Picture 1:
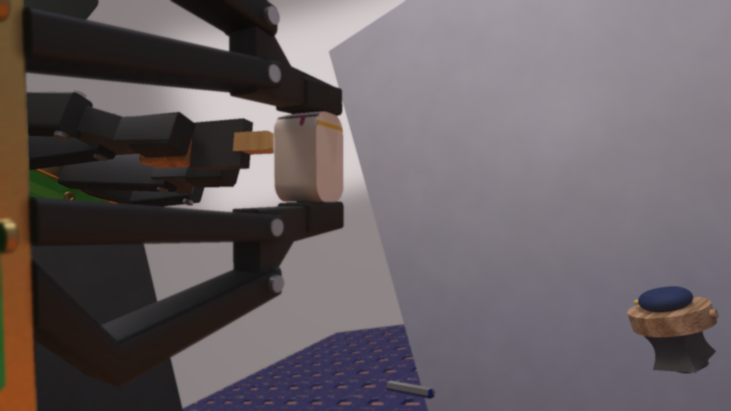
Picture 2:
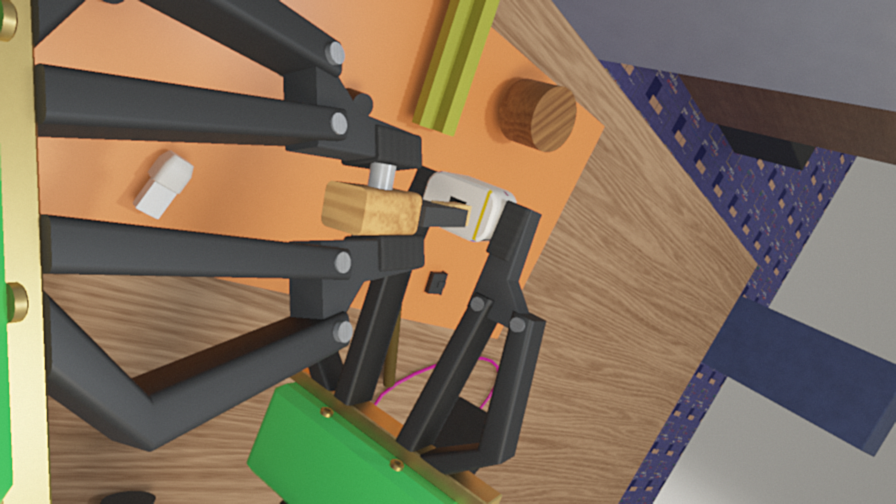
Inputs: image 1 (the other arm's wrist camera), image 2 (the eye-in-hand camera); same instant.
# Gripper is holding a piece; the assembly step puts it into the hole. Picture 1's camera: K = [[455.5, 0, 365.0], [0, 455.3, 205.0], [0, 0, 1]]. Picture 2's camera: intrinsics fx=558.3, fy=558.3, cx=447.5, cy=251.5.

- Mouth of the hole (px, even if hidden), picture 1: (286, 158)
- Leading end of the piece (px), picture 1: (275, 141)
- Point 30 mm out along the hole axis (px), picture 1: (215, 161)
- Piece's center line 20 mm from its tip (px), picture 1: (227, 144)
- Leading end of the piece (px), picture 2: (463, 214)
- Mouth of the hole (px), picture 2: (455, 208)
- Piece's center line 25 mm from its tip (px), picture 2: (419, 211)
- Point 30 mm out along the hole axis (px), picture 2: (402, 204)
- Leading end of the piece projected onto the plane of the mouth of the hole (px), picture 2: (469, 214)
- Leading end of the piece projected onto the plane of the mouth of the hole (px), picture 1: (286, 141)
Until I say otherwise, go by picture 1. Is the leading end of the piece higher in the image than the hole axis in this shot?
Yes
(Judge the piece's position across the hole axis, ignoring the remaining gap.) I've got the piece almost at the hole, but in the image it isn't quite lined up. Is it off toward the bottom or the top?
top
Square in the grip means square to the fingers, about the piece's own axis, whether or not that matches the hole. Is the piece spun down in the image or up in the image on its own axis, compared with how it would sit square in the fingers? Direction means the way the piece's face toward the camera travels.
Down
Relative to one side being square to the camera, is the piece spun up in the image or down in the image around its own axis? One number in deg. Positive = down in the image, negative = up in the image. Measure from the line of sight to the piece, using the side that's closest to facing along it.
-16
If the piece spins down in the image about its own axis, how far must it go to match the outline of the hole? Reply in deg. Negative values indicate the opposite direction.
8
